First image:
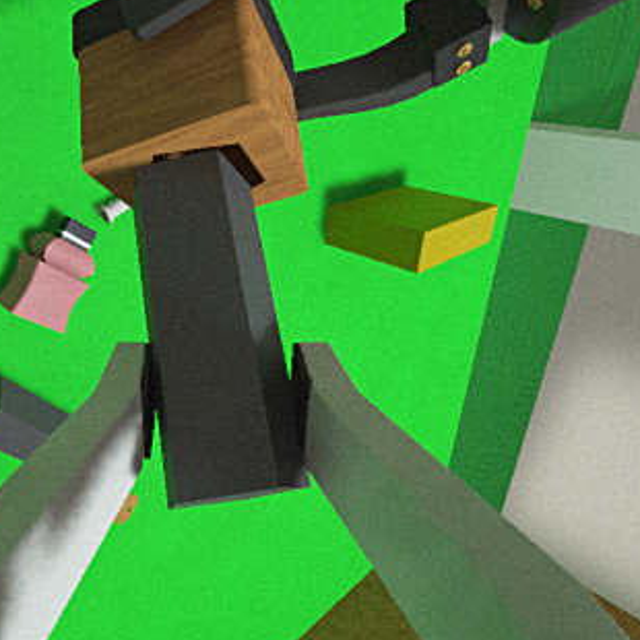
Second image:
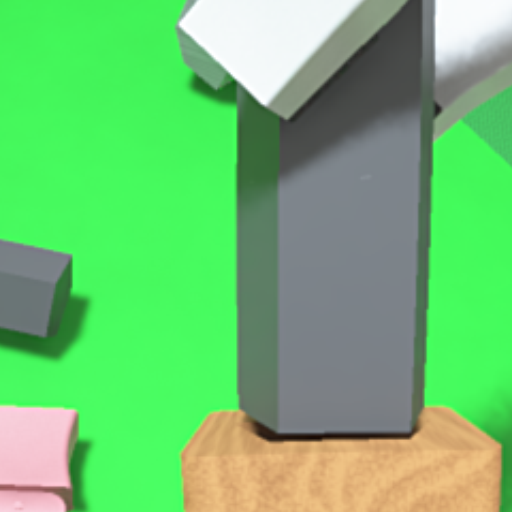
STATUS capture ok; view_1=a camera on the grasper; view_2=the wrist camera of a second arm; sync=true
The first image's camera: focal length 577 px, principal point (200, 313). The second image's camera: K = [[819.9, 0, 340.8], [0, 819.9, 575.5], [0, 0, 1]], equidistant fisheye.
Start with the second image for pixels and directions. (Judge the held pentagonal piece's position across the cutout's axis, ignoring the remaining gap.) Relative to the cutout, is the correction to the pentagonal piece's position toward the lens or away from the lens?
Toward the lens
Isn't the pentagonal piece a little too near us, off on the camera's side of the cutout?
No
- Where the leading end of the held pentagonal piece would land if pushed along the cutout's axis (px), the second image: (335, 421)
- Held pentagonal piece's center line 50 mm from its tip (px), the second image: (340, 112)
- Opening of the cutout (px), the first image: (202, 179)
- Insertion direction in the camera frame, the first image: [-0.09, -0.95, 0.30]
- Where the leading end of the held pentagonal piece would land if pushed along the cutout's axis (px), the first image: (186, 183)
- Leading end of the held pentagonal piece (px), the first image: (187, 188)
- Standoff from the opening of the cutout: 1 mm
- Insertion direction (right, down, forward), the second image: [0.01, 0.94, 0.33]
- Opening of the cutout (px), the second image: (335, 425)
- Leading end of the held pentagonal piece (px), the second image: (335, 413)
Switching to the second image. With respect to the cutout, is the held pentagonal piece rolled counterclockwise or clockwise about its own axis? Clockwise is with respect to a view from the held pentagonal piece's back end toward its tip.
Counterclockwise
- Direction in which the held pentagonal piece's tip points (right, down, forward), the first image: [-0.14, -0.93, 0.35]
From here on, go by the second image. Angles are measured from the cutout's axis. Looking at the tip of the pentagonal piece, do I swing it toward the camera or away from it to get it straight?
Toward
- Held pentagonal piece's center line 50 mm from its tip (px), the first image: (216, 371)
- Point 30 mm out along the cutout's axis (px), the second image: (332, 240)
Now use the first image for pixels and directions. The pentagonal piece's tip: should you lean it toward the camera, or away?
toward
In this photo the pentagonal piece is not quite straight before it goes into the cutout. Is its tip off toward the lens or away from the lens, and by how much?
Away from the lens, 3°
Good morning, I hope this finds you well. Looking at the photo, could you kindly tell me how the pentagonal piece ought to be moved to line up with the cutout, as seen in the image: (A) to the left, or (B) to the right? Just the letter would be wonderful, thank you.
B
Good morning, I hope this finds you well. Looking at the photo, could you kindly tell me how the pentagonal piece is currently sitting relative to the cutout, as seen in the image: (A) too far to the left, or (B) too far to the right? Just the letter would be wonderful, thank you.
A
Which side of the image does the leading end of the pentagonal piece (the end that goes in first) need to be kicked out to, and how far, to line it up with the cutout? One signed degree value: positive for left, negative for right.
-3°
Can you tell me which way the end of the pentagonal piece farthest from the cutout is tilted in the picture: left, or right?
Right
